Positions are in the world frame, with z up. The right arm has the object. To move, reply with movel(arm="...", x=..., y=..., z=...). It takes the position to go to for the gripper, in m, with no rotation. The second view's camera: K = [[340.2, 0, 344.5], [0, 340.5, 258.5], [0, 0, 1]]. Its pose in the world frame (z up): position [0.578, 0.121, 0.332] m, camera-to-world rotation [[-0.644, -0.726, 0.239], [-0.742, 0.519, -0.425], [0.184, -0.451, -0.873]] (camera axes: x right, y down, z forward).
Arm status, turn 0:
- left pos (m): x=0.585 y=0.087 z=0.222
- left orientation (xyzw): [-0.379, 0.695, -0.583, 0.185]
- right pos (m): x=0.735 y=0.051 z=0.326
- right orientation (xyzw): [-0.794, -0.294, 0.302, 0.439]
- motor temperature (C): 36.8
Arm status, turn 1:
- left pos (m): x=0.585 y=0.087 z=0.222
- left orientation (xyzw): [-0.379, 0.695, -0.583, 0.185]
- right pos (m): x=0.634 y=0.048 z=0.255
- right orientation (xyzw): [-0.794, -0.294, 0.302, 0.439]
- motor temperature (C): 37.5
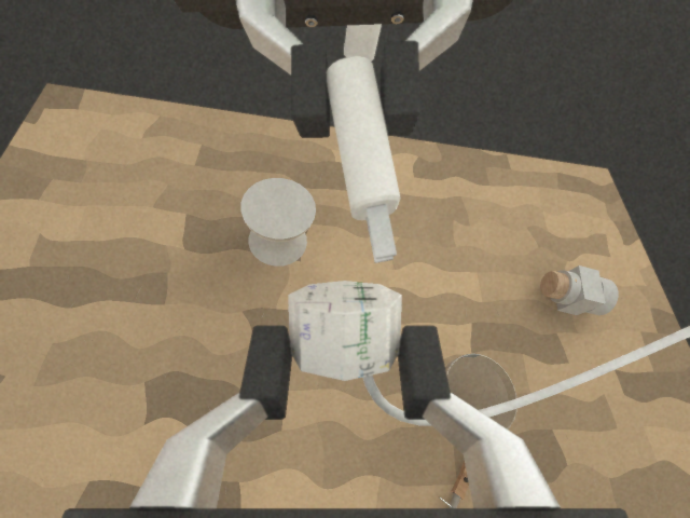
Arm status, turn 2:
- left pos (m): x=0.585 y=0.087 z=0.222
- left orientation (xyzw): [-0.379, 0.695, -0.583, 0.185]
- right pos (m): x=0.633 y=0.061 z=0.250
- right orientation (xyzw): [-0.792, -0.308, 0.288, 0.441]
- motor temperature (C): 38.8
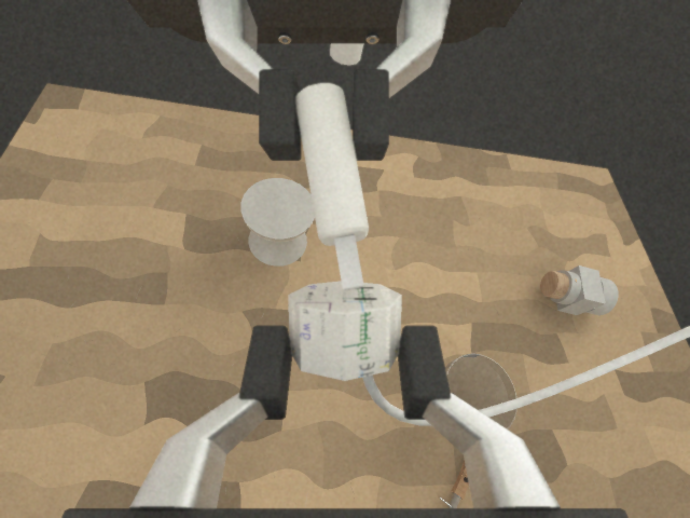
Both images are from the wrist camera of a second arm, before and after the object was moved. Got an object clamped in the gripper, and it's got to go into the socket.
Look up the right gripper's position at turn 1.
x=0.634 y=0.048 z=0.255
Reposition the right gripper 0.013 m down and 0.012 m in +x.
movel(arm="right", x=0.645, y=0.061, z=0.237)
